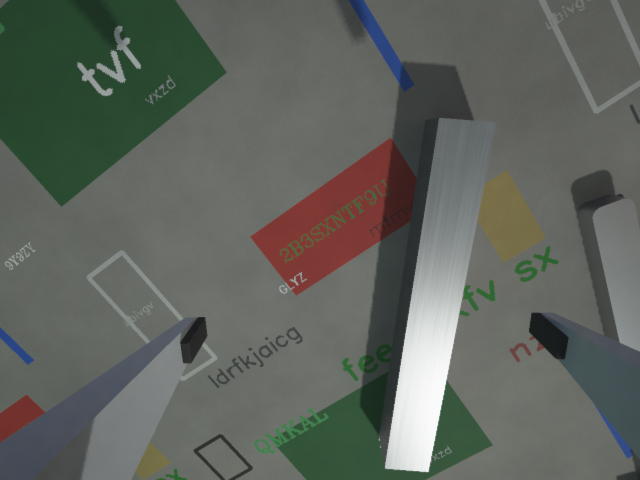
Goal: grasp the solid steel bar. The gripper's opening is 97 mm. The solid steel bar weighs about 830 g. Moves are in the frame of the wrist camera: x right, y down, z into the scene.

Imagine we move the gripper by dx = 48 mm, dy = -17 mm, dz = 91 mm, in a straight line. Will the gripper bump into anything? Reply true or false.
true

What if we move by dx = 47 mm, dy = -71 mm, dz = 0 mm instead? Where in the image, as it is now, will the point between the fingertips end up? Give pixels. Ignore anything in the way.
(522, 87)

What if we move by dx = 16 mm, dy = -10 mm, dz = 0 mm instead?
(419, 290)

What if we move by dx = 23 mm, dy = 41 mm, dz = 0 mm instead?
(441, 458)
